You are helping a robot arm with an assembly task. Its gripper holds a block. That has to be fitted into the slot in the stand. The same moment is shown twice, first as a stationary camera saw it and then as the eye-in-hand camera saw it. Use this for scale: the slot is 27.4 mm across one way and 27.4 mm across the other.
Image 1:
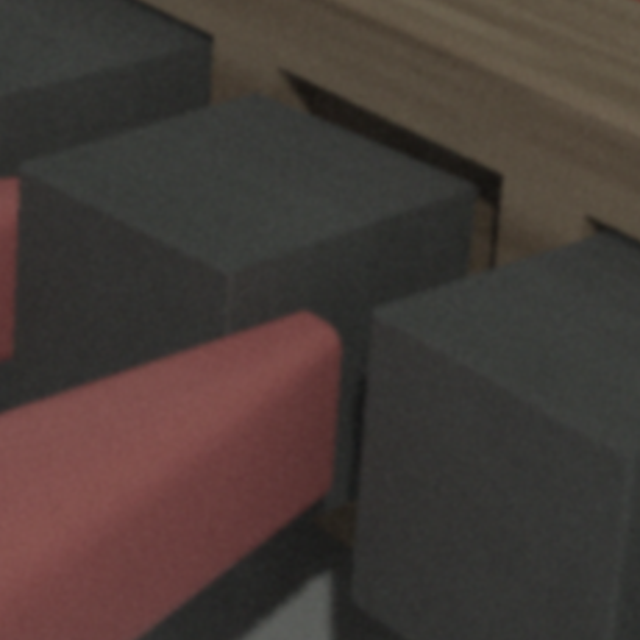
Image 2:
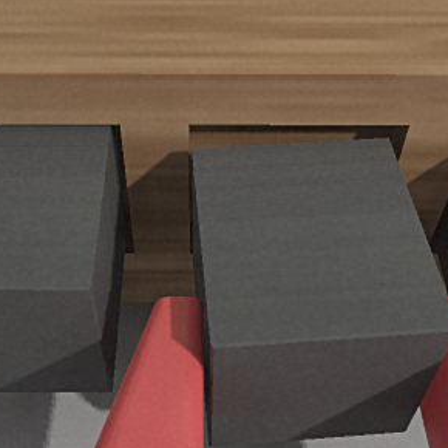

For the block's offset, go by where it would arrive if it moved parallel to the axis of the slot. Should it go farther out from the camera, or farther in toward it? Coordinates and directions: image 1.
Farther in toward the camera, 1.1 mm.
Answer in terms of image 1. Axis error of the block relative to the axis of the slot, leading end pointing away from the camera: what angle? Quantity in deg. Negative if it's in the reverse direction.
+4
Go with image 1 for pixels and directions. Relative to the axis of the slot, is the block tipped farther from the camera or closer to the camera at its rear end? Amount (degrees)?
4 degrees closer
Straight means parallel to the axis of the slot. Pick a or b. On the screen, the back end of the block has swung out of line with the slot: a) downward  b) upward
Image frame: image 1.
a
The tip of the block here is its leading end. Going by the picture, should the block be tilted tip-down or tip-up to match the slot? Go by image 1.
tip-down
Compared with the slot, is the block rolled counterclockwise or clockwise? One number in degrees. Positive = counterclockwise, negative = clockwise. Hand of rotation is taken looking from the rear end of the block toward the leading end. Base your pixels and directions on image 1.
0
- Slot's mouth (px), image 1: [373, 265]
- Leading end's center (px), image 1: [353, 270]
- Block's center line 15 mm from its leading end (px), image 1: [226, 316]
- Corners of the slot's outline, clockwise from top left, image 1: [276, 64], [504, 174], [474, 475], [259, 344]
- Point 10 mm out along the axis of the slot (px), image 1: [283, 294]
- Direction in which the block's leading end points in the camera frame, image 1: [0.80, -0.21, 0.56]
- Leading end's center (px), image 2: [282, 205]
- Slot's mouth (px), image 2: [288, 196]
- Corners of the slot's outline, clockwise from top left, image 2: [188, 124], [409, 125], [369, 254], [190, 253]
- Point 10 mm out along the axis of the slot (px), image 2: [295, 255]
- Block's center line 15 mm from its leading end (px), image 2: [301, 298]
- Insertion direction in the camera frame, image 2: [0.00, -0.74, 0.67]
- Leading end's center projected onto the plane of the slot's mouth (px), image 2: [281, 198]
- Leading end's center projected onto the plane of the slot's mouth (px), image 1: [365, 267]
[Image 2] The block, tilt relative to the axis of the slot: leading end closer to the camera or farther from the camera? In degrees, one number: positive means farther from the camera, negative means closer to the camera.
0
